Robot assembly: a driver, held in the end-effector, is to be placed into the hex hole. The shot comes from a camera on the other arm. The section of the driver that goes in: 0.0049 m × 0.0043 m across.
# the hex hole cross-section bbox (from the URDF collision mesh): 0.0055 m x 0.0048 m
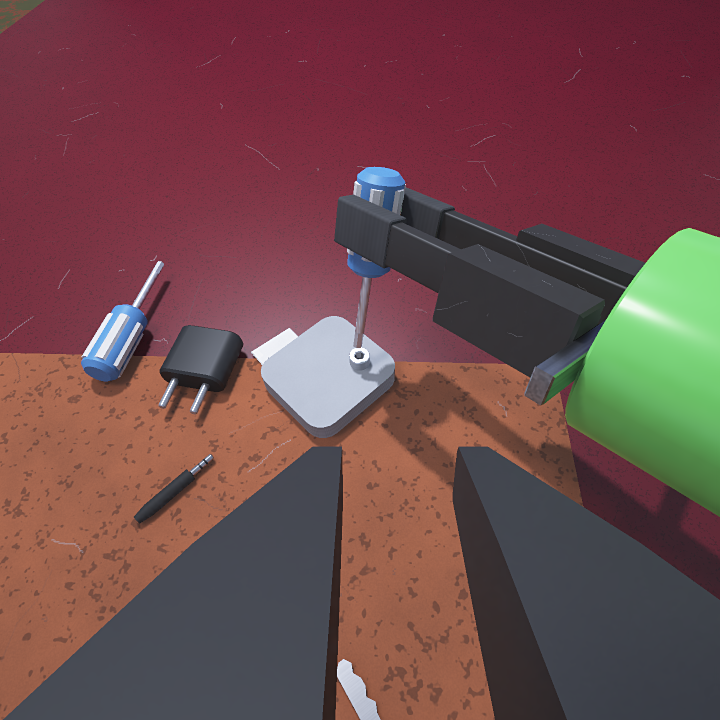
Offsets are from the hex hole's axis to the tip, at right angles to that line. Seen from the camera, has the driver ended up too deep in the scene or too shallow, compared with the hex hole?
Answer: Too shallow
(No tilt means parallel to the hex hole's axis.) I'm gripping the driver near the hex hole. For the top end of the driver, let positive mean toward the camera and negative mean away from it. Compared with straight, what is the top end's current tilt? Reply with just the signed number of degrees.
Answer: -19
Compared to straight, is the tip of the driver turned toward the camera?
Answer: Yes
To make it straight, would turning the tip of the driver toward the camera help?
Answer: No
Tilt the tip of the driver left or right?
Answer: Right
